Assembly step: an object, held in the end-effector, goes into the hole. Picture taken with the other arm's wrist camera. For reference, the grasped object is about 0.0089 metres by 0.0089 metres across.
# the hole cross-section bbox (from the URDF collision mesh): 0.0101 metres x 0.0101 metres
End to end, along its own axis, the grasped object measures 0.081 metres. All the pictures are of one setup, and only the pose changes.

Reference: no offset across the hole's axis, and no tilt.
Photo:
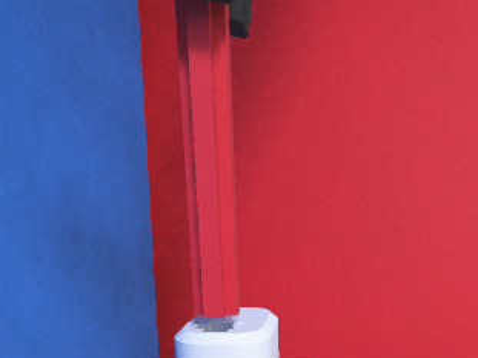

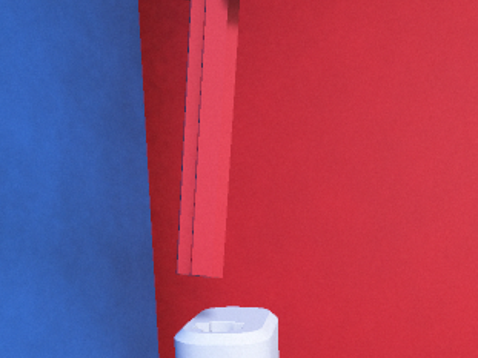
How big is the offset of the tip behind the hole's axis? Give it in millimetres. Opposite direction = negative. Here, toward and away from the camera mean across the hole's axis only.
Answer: -2.1
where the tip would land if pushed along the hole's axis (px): [202, 328]

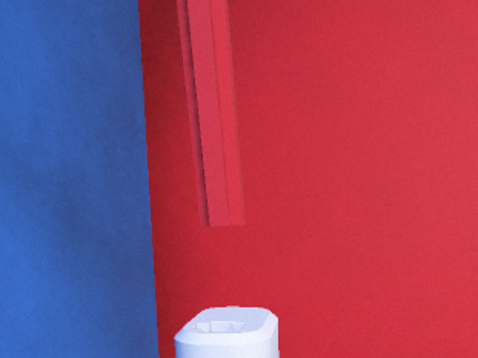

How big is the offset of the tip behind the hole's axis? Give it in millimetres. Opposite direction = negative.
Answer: 4.3
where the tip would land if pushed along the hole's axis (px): [227, 321]

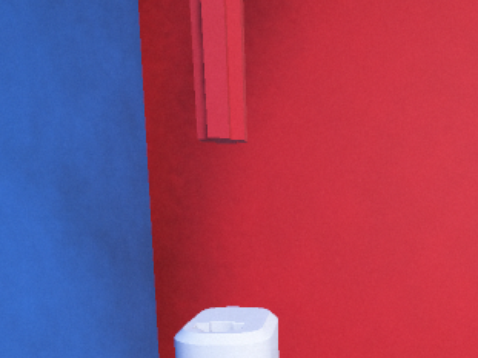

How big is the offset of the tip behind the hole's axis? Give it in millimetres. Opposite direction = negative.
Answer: -1.3
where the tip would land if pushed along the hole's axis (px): [230, 327]

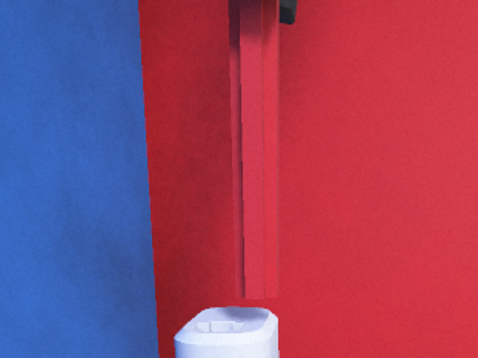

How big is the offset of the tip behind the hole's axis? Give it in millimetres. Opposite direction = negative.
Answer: 1.3
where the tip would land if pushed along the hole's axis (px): [258, 323]

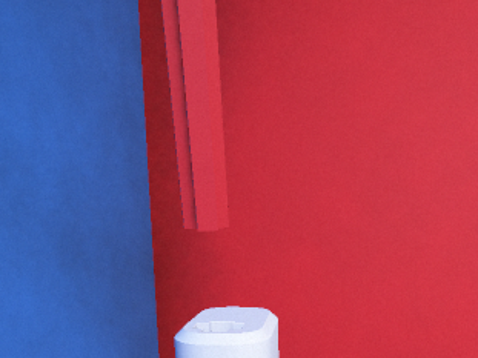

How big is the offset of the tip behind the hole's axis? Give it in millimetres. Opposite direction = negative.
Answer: 1.5
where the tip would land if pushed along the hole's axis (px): [211, 324]

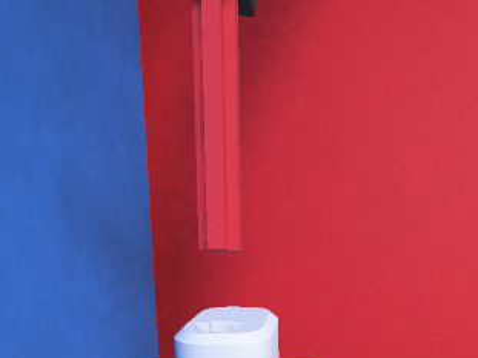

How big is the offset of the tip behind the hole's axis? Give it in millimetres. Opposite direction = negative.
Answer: 9.8
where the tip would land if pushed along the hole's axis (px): [223, 316]

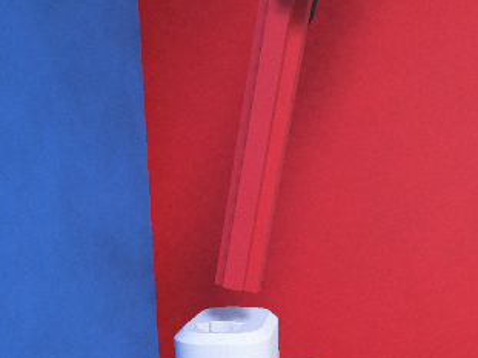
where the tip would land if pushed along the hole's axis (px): [239, 326]
